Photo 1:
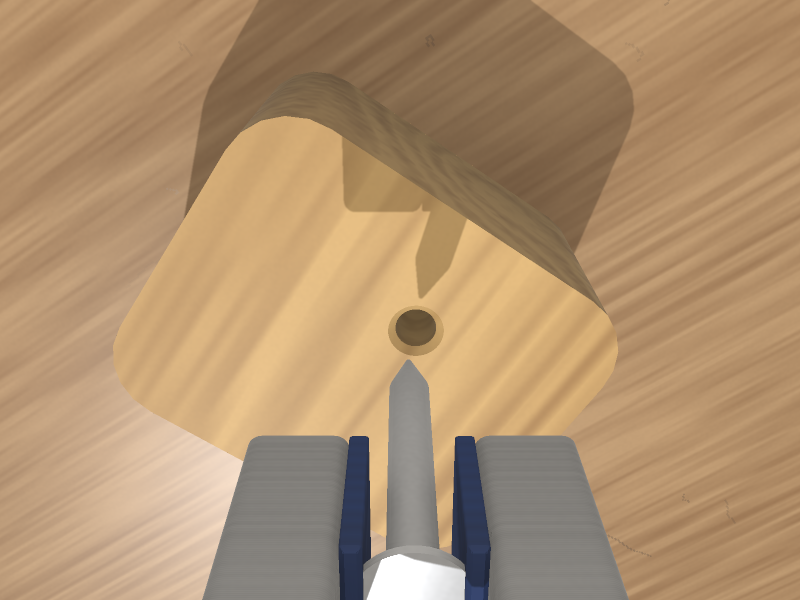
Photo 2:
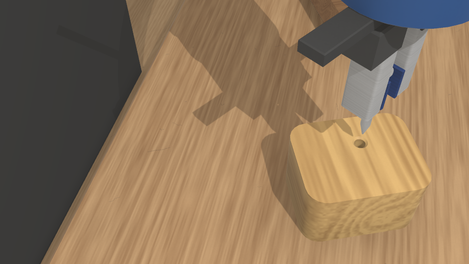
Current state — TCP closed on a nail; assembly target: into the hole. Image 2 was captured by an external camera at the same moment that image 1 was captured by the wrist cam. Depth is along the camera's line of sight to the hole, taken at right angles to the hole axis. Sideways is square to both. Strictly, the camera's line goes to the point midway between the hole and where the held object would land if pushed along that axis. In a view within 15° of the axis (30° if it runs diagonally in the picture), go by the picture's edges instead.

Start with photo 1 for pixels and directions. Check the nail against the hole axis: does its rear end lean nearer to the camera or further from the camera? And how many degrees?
0°
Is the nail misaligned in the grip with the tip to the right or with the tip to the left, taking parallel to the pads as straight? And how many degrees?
0°
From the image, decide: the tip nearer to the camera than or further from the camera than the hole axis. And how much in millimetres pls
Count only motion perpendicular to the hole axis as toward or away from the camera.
1 mm further
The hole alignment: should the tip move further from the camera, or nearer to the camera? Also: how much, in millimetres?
1 mm nearer
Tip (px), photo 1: [408, 361]
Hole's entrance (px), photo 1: [415, 331]
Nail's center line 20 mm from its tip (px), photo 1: [410, 440]
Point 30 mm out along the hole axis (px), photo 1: [420, 441]
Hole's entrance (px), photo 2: [360, 142]
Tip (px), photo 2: [362, 133]
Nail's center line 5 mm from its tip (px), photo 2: [364, 127]
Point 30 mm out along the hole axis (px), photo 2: [370, 104]
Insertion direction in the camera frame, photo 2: [0.02, 0.65, 0.76]
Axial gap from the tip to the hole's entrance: 9 mm
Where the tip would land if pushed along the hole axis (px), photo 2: [359, 144]
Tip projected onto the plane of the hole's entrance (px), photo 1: [408, 334]
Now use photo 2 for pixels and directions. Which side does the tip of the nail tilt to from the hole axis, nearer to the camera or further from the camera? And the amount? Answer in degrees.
0°
